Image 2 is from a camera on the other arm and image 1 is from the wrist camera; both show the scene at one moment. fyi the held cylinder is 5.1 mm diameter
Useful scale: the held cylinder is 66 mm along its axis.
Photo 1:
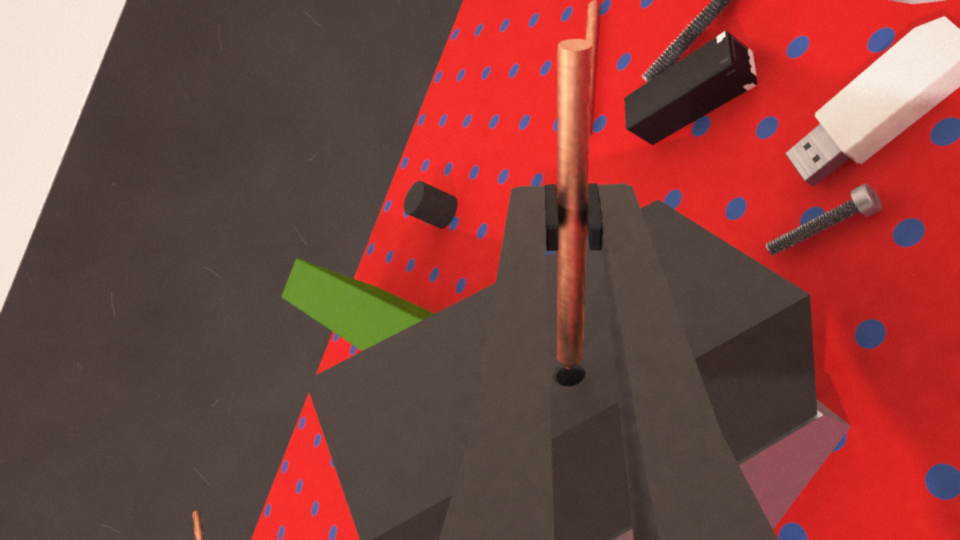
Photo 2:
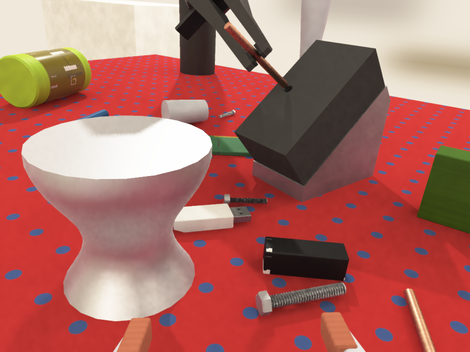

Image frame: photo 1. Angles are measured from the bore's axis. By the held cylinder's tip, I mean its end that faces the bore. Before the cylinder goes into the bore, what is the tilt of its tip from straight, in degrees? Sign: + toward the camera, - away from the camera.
-2°
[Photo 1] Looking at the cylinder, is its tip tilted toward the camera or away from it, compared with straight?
away
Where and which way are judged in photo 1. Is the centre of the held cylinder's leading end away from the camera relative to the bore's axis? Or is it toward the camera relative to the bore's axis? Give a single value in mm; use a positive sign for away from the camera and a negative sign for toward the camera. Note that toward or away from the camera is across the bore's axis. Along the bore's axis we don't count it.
0.1
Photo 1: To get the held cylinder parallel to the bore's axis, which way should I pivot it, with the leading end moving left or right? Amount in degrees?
Right, 13 degrees
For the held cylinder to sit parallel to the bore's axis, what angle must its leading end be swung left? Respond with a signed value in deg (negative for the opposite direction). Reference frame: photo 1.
-13
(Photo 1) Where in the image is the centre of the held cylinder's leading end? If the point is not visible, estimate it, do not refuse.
[569, 367]
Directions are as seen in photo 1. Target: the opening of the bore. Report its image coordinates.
[570, 373]
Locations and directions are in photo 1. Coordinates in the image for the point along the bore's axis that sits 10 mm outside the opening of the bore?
[558, 337]
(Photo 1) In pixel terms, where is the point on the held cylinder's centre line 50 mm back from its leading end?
[573, 142]
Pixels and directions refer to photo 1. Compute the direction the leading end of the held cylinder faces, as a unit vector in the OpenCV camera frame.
[0.06, 0.81, 0.58]
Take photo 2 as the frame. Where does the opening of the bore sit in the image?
[287, 88]
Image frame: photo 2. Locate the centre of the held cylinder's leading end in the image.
[286, 87]
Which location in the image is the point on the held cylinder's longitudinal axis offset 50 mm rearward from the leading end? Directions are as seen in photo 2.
[243, 42]
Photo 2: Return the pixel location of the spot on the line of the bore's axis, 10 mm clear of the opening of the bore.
[282, 78]
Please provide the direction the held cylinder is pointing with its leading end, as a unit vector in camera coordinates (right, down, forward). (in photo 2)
[0.64, 0.43, 0.64]
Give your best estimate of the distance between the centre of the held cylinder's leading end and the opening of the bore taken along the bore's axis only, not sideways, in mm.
1.6 mm
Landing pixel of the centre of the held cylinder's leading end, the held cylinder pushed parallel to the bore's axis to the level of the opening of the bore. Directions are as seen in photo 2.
[287, 88]
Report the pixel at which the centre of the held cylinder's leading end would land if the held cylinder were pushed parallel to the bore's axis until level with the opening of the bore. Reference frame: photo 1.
[571, 372]
